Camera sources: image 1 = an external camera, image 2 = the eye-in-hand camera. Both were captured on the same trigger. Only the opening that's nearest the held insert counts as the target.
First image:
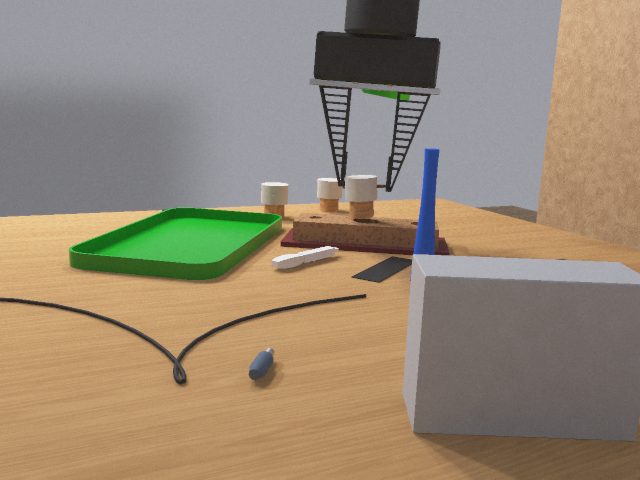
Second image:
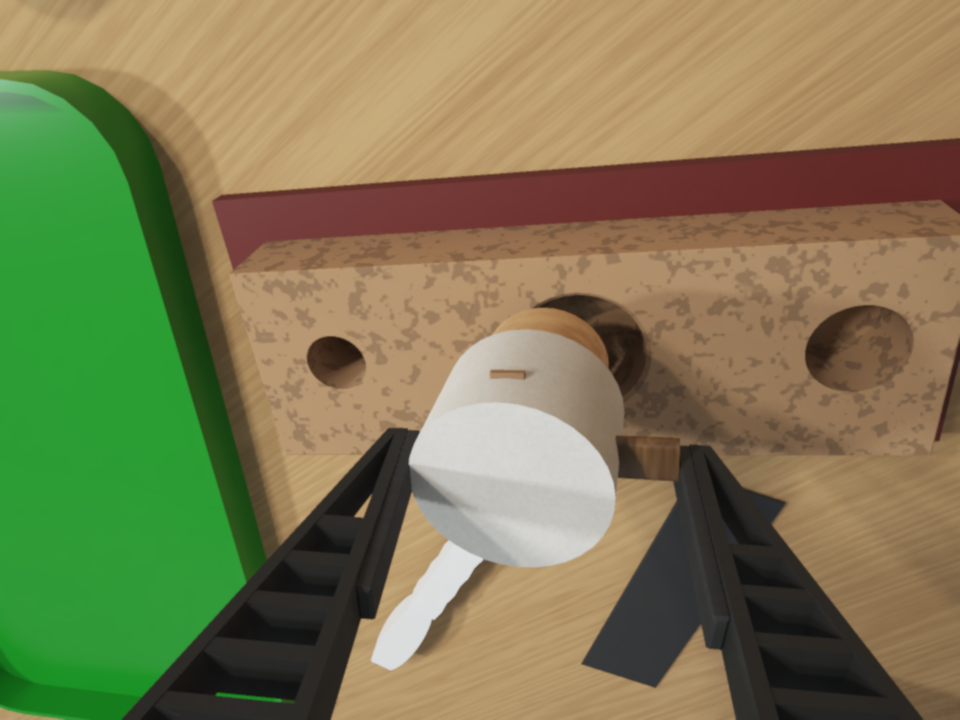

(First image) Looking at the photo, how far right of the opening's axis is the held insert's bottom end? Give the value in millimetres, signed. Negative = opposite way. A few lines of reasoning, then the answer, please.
Tip at (361,216), opening at (367,220)
Gap along the axis ≈ 3.5 mm
Pushed straight in, it lands at (361,220)
Its miss has a component of 5.9 px left
Scale that way ≈ 0.94 px/mm
Offset = 5.9 / 0.94 = 6.3 mm
Final answer: -6.3
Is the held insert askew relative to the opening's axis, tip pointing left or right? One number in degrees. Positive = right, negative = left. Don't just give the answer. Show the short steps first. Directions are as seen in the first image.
Tip at (361,216)
30 mm back along its center line: (361,188)
If it were straight, that would be at (363,188)
The difference has a component of 2.3 px left
At about 0.95 px/mm, that's 2.3 / 0.95 = 2.4 mm
Its back end leans asin(2.4 / 30) = 5° that way, so its tip points right
Final answer: 5
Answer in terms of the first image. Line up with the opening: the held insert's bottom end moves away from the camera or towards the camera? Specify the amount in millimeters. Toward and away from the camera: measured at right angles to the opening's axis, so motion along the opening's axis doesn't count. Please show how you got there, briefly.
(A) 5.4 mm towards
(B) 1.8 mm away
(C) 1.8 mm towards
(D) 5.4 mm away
The first image: tip at (361,216), opening at (367,220)
The second image: tip at (547,359), opening at (578,357)
Let g be the gap along the axis, d the offset away from the first image's camera, and s the offset to the right in the first image
s ≈ -6.3 mm
In the first image it looks 3.8 mm out along the axis: 0.98 g + 0.19 d = 3.8
In the second image it looks 1.0 mm out along the axis: 0.5 g - 0.86 d - 0.12 s = 1.0
Solving: g = 3.5 mm, d = 1.8 mm
Final answer: C
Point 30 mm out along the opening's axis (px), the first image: (369,192)
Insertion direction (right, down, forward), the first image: [-0.04, 0.97, 0.22]
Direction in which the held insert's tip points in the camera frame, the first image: [0.04, 0.98, 0.21]
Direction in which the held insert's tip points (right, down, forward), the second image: [0.23, -0.50, 0.84]
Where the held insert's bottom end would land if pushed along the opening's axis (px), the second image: (548,351)
